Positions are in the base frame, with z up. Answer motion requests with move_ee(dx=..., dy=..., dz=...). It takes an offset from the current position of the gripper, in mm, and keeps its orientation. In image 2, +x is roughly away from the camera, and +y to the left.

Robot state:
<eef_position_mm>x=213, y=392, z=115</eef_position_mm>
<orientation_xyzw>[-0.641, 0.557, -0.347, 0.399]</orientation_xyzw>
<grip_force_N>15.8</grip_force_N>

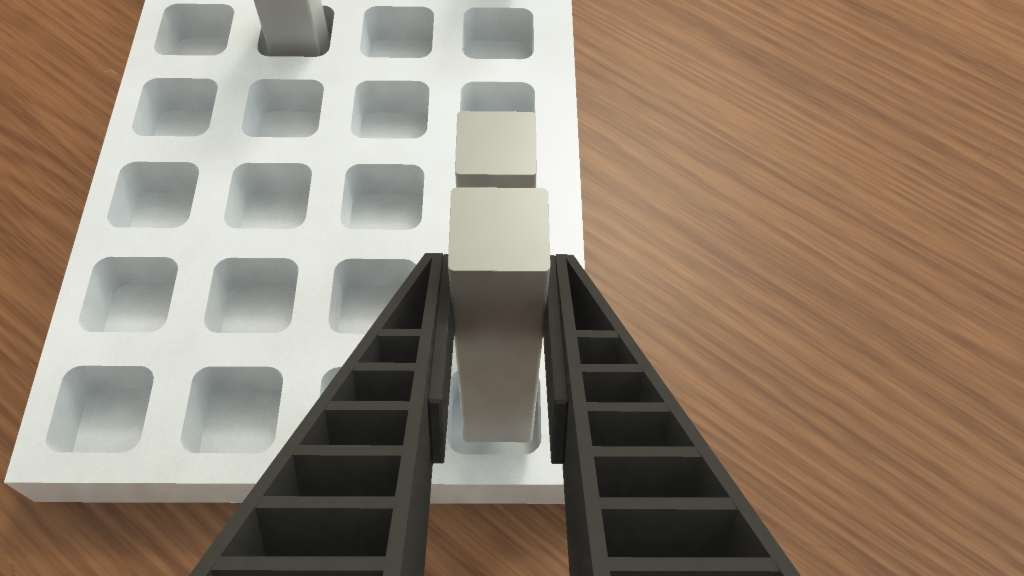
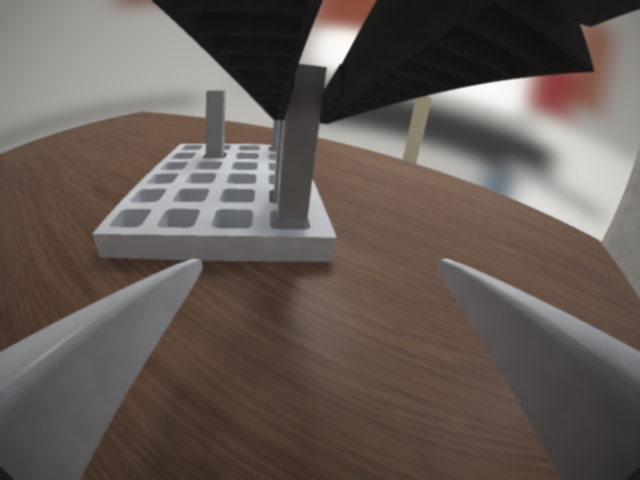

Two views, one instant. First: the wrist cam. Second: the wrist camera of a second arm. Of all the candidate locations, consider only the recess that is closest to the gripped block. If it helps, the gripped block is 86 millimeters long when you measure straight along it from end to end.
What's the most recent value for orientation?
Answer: [-0.641, 0.557, -0.347, 0.399]
